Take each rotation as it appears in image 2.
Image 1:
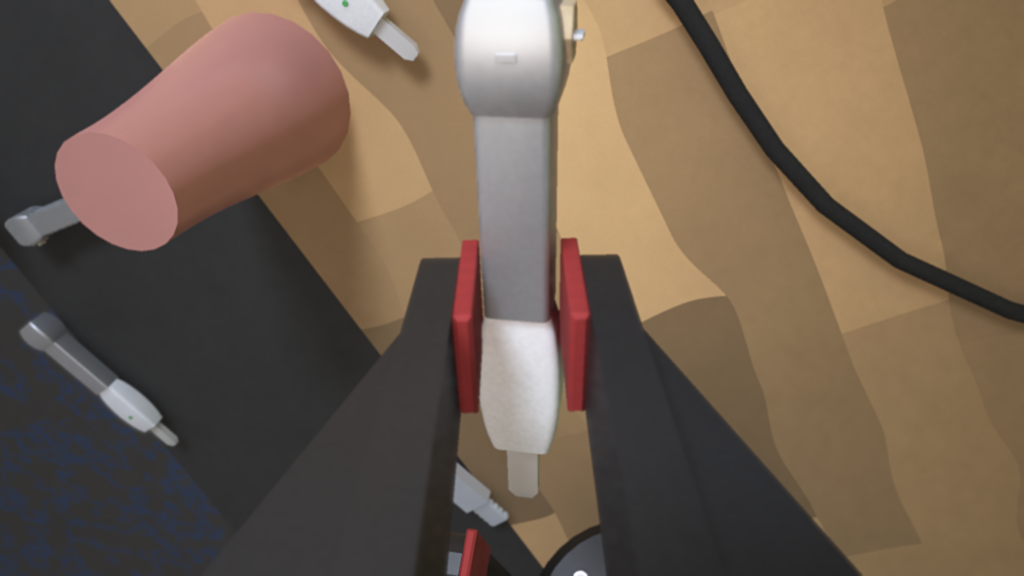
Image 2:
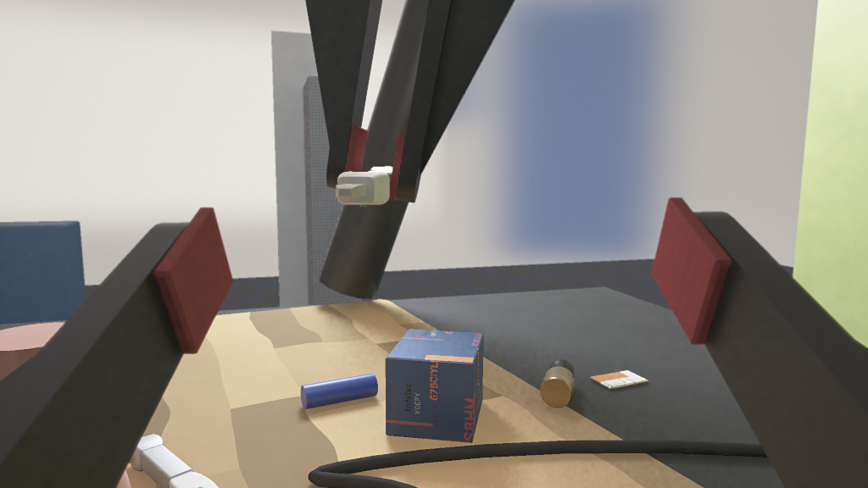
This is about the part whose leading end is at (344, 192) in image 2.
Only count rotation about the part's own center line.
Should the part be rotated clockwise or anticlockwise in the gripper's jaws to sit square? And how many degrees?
10.0° clockwise
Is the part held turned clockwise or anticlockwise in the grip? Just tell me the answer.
anticlockwise
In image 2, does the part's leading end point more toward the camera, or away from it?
toward
